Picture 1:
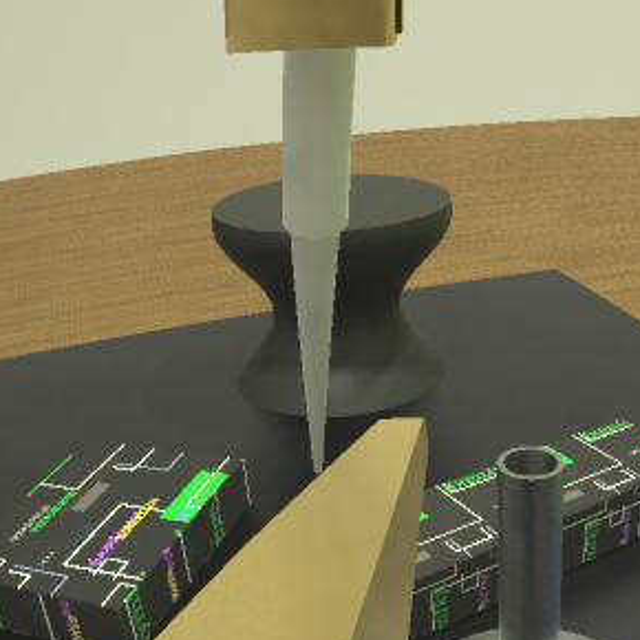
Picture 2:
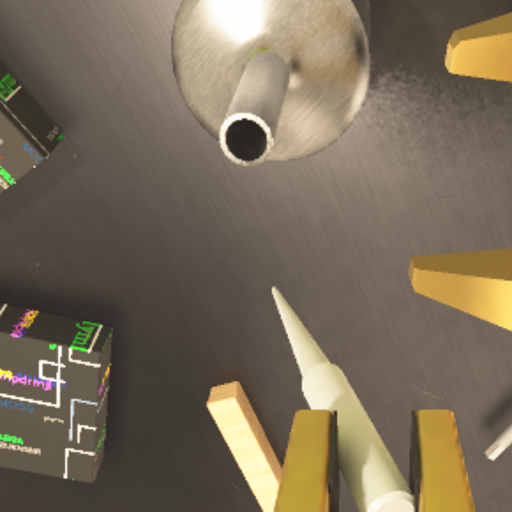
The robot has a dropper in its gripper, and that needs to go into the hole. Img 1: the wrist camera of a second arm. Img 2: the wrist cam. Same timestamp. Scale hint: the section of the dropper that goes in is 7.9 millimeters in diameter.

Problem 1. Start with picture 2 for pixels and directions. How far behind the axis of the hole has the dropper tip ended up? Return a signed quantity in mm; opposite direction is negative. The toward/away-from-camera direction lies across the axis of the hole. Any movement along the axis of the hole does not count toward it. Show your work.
Picture 2: tip at [274, 289], hole at [246, 140]
Picture 1: tip at [318, 470], hole at [530, 462]
Let g be the gap along the axis, d the offset away from picture 2's camera, and s the offset to the right in picture 2
s ≈ 16.2 mm
In picture 2 it looks 34.4 mm out along the axis: 0.36 g + 0.93 d - 0.09 s = 34.4
In picture 1 it looks -2.3 mm out along the axis: 0.87 g + 0.1 d - 0.48 s = -2.3
Solving: g = 1.9 mm, d = 37.8 mm
Final answer: 37.8
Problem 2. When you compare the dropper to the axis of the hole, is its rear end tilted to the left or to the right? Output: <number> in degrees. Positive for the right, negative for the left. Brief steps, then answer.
Tip at [274, 289]
50 mm back along its center line: [317, 371]
If it were straight, that would be at [254, 393]
The difference has a component of 54.2 px to the right
At about 4.26 px/mm, that's 54.2 / 4.26 = 12.7 mm
Its rear end leans asin(12.7 / 50) = 15° that way, so its tip points to the left
Final answer: 15
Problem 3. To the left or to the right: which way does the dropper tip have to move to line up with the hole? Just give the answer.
left
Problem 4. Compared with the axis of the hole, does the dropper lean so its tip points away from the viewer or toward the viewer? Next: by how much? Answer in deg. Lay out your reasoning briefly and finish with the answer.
Tip at [274, 289]
50 mm back along its center line: [317, 371]
If it were straight, that would be at [254, 393]
The difference has a component of 31.0 px toward the viewer
At about 3.46 px/mm, that's 31.0 / 3.46 = 9.0 mm
Its rear end leans asin(9.0 / 50) = 10° that way, so its tip points away from the viewer
Final answer: away, 10°
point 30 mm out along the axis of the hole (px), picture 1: [533, 318]
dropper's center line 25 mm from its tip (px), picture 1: [315, 371]
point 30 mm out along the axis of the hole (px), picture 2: [230, 187]
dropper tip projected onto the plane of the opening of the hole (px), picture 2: [274, 286]
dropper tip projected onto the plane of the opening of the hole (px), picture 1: [319, 478]
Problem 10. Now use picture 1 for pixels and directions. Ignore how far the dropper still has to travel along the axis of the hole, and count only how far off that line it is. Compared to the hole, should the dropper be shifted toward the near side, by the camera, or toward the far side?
Toward the far side, 2.7 mm.
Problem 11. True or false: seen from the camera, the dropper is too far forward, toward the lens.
True
